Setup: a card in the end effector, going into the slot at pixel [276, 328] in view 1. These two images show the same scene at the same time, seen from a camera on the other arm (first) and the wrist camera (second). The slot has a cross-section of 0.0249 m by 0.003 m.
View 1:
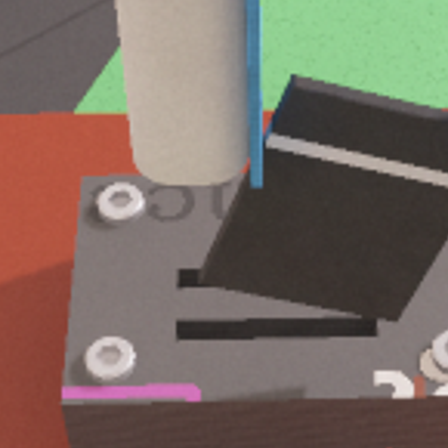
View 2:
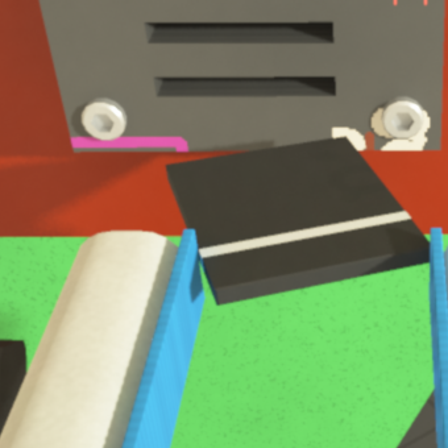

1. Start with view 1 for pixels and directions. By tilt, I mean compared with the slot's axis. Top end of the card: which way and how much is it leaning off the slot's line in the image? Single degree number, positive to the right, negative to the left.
19°

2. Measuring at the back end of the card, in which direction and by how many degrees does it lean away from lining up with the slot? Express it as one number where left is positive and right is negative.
-19°

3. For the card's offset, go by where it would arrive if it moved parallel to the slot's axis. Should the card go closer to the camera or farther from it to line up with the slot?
Farther

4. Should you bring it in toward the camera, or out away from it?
Out away from it

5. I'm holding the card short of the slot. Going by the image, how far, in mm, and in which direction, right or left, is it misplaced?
2.7 mm, right

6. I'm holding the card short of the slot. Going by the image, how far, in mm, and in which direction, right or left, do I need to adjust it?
2.7 mm, left

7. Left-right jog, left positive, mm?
2.7 mm

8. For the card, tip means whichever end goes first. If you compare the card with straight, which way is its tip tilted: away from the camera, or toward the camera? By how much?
Toward the camera, 6 degrees
